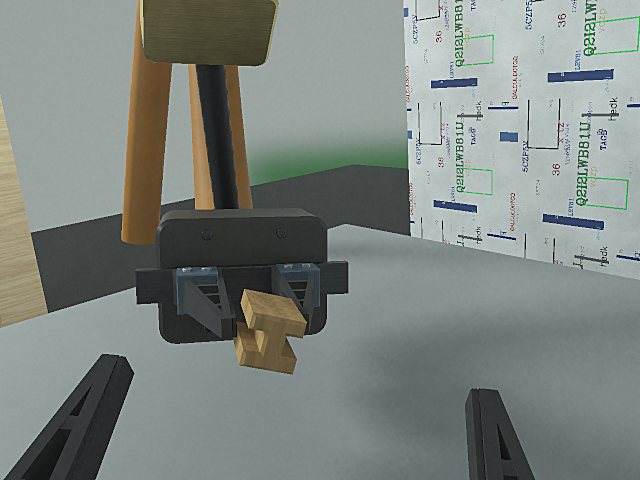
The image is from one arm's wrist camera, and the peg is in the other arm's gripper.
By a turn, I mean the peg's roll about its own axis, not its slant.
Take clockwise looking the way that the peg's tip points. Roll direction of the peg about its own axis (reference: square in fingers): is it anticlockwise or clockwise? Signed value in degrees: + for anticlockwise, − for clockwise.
14.9
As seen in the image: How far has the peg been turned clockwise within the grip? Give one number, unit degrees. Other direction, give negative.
14.9
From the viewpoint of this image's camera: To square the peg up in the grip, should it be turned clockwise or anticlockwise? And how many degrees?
14.9 degrees anticlockwise
